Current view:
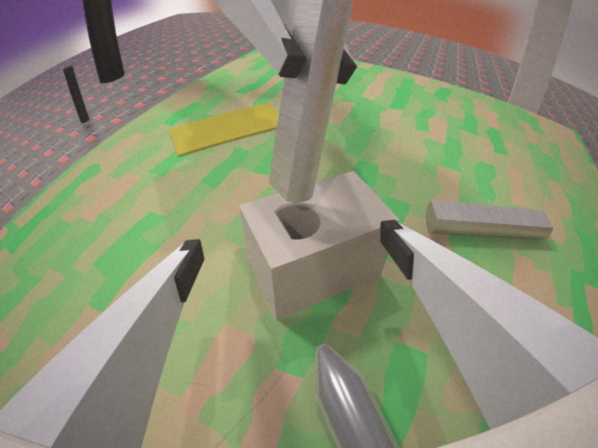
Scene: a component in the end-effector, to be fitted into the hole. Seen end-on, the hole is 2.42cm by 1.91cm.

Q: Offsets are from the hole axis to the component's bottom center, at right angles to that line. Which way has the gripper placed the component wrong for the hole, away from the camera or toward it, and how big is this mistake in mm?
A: Away from the camera, 7 mm.

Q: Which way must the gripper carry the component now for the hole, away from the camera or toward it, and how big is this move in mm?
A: Toward the camera, 7 mm.

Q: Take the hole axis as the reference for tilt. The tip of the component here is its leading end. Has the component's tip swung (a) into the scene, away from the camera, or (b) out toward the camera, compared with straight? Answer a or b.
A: b

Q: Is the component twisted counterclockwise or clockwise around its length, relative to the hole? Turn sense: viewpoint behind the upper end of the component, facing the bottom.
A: Counterclockwise

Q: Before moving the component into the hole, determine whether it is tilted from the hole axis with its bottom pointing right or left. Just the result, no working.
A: Left
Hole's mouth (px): [296, 220]
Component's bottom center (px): [289, 190]
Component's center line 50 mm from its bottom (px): [307, 89]
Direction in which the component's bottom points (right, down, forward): [-0.17, 0.84, 0.51]
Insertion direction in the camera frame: [-0.01, 0.69, 0.72]
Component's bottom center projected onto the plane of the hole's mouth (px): [289, 210]
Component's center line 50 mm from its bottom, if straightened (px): [288, 96]
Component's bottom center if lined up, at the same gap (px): [296, 200]
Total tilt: 17°
